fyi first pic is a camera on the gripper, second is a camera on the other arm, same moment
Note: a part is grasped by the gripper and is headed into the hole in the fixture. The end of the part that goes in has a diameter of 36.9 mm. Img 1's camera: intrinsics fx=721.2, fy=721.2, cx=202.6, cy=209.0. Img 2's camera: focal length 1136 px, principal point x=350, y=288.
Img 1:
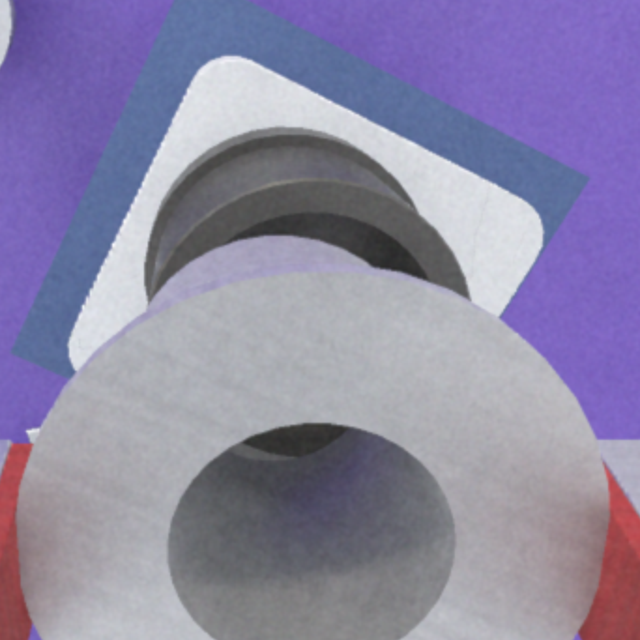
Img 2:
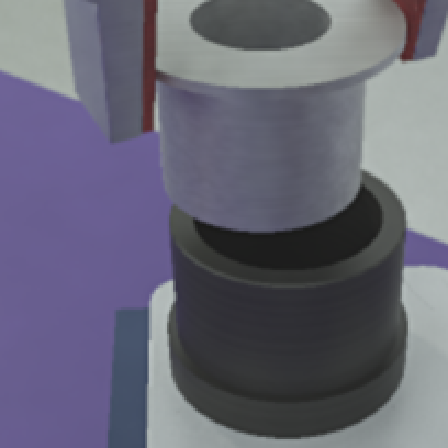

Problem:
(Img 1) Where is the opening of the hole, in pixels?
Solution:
x=308, y=340

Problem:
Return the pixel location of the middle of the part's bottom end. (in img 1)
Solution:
x=275, y=376

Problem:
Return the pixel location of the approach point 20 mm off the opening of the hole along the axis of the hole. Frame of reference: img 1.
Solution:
x=333, y=414

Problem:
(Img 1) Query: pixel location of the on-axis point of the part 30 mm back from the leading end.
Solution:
x=309, y=541

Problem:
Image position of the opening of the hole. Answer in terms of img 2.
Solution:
x=288, y=214

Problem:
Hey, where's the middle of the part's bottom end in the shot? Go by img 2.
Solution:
x=262, y=175

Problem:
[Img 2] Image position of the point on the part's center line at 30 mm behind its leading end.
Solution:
x=260, y=26

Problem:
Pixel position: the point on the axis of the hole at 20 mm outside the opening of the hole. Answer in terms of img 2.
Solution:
x=288, y=123

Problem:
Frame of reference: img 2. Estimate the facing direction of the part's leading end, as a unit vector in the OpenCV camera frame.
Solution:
[-0.04, 0.79, 0.61]

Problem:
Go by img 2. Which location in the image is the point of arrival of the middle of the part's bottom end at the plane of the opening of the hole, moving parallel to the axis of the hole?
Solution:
x=263, y=222

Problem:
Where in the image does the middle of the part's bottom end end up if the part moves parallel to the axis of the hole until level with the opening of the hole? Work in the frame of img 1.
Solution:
x=267, y=340

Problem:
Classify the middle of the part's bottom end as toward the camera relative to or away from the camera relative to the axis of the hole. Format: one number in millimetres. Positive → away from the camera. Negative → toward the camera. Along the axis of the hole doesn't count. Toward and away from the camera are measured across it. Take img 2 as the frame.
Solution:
-2.9

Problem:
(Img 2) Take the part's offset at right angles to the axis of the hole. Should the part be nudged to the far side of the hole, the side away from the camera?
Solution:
Yes

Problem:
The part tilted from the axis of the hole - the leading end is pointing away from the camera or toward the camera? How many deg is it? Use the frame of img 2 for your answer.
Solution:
0 degrees

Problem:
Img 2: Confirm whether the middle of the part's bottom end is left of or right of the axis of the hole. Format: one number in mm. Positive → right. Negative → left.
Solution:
-4.9

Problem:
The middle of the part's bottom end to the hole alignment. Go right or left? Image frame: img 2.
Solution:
right
